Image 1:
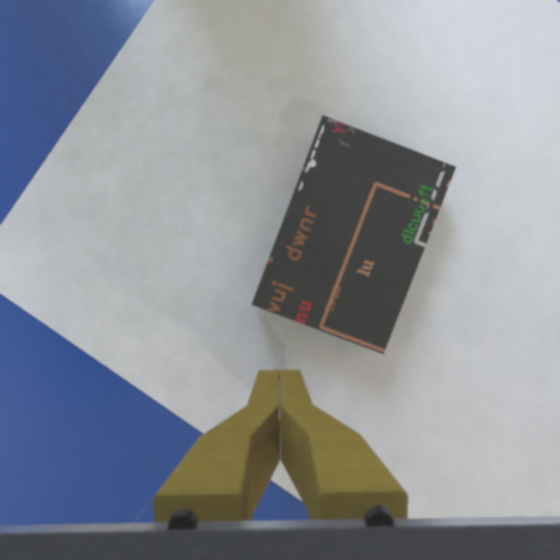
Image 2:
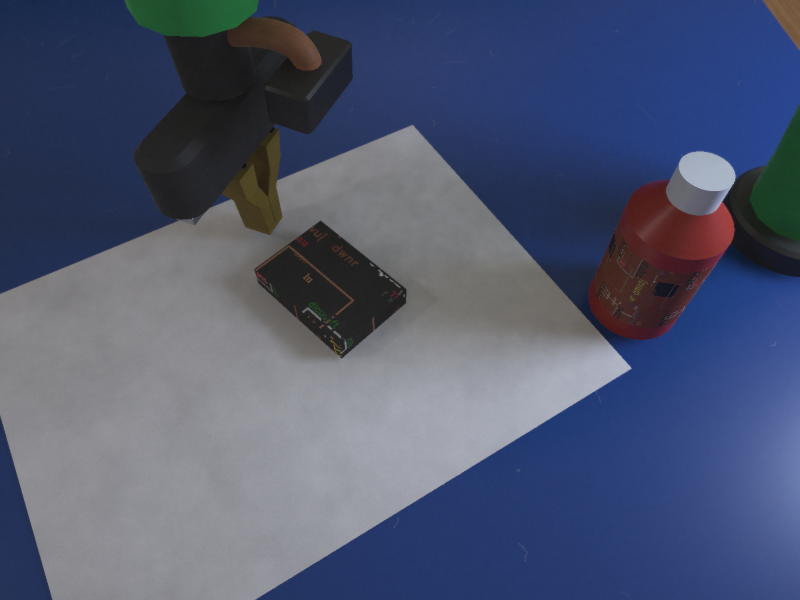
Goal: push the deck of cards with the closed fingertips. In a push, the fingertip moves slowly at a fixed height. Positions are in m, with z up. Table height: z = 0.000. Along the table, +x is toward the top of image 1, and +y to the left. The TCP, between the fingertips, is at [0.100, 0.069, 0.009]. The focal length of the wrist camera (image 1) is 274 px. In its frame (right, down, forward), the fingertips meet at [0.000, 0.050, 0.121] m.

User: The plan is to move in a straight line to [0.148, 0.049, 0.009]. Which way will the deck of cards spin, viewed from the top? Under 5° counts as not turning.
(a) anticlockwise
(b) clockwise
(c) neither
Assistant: c
